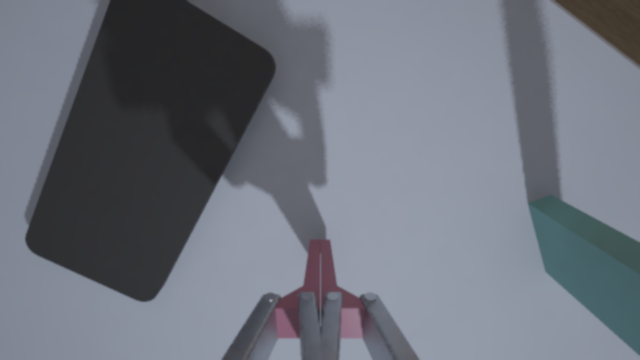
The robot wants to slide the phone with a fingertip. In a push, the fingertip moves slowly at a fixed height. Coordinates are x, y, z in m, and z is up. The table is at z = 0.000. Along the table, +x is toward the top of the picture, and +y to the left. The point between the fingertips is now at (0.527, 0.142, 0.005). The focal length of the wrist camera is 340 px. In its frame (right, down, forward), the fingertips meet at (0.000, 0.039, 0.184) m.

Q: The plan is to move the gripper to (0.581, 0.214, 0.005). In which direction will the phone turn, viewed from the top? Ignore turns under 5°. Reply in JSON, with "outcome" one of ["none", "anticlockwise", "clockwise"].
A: {"outcome": "anticlockwise"}
